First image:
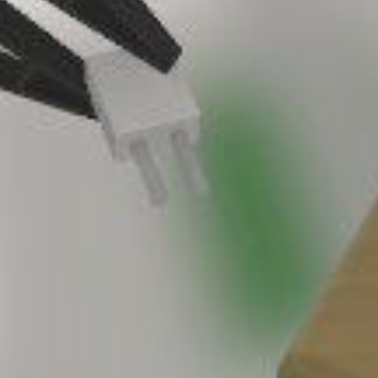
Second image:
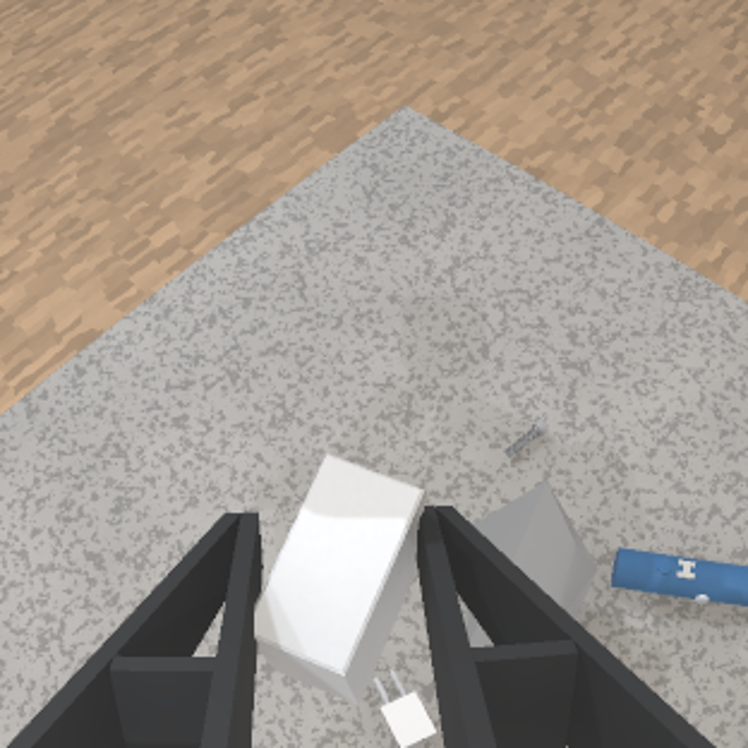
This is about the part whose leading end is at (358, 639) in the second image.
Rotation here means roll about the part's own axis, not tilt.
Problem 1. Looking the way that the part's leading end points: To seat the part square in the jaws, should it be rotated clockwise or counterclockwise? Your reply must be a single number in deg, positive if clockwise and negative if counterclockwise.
-26
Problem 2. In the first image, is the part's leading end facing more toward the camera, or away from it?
toward
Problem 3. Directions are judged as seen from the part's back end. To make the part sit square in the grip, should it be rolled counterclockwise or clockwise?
counterclockwise
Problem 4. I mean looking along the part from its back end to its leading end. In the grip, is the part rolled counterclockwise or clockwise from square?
clockwise
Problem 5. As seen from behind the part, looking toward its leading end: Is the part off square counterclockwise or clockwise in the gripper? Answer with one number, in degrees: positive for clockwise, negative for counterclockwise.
26
